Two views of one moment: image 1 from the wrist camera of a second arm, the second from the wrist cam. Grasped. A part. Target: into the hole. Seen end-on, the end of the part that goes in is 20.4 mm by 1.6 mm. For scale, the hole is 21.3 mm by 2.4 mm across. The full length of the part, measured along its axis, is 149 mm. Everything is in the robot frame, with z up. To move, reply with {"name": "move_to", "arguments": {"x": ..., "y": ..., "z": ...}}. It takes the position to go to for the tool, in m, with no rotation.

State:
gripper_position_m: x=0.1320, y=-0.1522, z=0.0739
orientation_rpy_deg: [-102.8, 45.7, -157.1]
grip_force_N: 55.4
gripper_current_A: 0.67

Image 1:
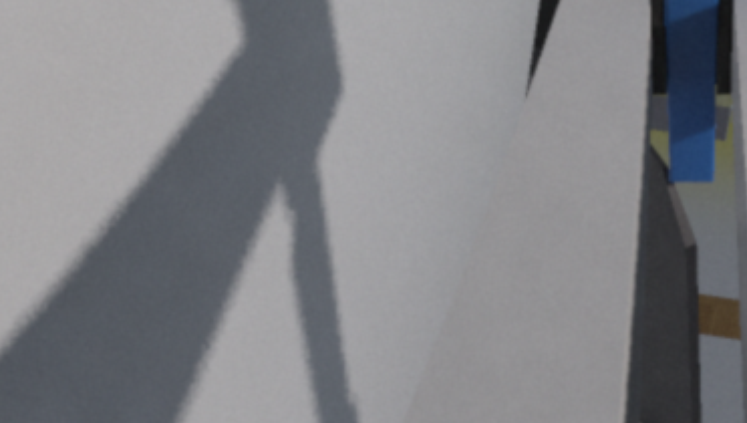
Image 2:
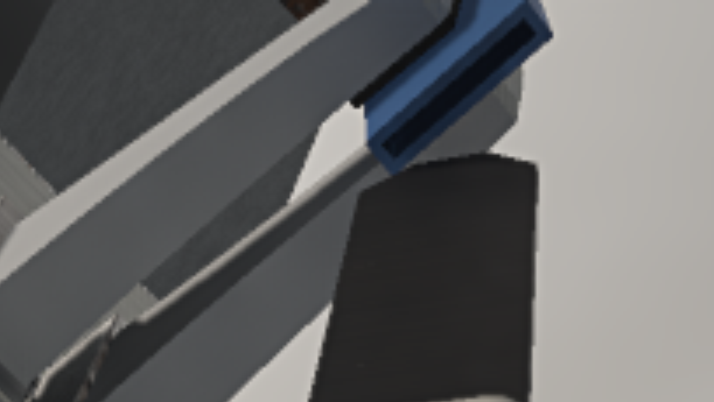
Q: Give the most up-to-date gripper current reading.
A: 0.67 A
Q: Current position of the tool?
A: x=0.1320, y=-0.1522, z=0.0739
